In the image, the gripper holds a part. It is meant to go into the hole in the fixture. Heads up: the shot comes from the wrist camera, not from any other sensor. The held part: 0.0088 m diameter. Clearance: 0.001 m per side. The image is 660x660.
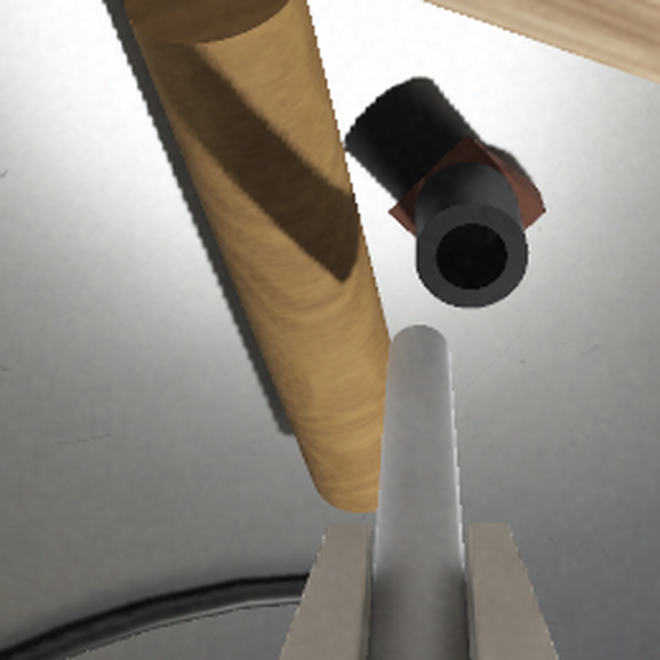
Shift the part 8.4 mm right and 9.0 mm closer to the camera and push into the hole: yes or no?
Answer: No. Swing the part's back end 6 degrees farther from the camera, pivoting on its tip. Then make that move, and guide it straight in.
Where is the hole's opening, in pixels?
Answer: (471, 257)
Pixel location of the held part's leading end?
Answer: (419, 353)
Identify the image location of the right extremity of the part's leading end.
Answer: (449, 351)
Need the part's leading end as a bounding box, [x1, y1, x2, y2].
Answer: [388, 325, 449, 381]
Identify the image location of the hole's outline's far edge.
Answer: (472, 289)
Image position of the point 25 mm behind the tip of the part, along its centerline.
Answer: (419, 428)
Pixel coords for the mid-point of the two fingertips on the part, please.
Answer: (418, 575)
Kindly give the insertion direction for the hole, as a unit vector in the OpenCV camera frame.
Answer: [-0.02, -0.45, 0.89]
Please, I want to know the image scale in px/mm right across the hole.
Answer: 6.7
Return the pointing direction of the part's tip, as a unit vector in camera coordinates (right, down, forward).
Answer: [-0.02, -0.36, 0.93]
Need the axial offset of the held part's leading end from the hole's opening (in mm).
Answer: 13.1
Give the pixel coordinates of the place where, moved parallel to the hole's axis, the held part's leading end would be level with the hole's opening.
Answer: (418, 314)
